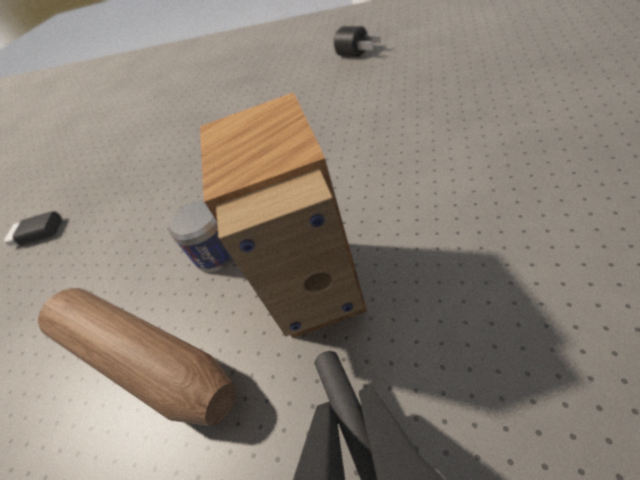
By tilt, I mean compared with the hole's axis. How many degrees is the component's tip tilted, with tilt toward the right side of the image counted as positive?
-7°

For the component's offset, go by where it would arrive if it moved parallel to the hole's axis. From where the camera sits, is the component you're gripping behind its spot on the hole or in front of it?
Behind
